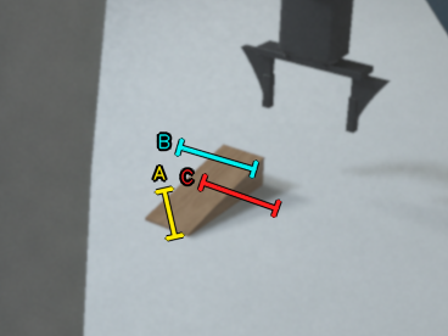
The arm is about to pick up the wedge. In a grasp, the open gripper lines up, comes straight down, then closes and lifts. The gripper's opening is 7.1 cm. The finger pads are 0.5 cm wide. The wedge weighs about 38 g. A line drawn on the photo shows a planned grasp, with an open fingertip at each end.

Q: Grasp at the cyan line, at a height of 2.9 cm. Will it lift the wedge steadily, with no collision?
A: No.
